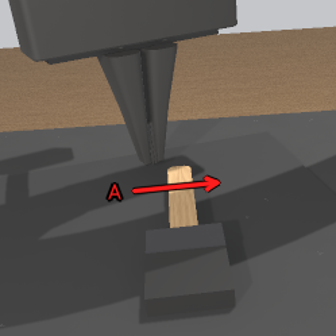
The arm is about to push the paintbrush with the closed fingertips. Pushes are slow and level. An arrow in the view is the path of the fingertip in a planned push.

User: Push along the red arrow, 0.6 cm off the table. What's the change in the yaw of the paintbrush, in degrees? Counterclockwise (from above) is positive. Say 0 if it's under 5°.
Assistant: -24

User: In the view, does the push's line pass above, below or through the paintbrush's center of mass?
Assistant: Above it

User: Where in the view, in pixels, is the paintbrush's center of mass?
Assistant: (185, 238)

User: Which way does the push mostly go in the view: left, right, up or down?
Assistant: right

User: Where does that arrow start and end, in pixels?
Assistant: From (134, 191) to (217, 182)
